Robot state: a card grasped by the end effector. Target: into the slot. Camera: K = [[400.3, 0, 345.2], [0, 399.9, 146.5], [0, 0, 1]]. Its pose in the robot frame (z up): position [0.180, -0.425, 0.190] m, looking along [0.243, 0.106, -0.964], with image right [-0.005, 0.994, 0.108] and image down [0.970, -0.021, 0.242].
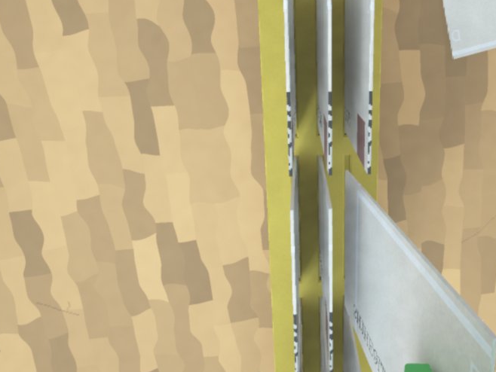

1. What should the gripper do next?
Tilt the card's back end 8° to the left and 2° nearer to the camera, pivoting on its tip. Move the card 2.3 mm to the right and 1.2 mm further from the camera. Then push it straight in.

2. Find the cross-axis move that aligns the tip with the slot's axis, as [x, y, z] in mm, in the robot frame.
[0.6, 2.5, 0.0]

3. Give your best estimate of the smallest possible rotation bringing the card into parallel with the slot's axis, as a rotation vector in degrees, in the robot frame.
[9, 0, 0]

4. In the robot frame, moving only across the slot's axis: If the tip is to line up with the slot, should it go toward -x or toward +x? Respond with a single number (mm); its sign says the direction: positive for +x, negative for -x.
0.6
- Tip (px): [345, 240]
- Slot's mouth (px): [346, 220]
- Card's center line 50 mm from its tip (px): [397, 332]
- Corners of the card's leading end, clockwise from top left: [345, 173], [347, 173], [346, 301], [344, 301]
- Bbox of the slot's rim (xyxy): [343, 155, 350, 279]
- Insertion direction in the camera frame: [-0.11, -0.24, 0.96]
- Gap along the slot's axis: 19.0 mm
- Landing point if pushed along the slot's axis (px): [340, 218]
